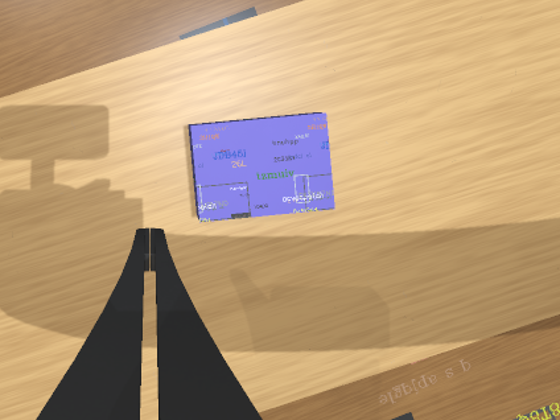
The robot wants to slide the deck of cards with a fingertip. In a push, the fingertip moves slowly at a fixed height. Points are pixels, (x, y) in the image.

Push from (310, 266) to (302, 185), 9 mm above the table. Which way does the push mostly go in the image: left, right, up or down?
up

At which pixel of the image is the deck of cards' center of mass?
(259, 165)

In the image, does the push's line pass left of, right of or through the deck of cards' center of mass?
Right of it

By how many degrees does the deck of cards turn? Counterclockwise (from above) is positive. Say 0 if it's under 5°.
14
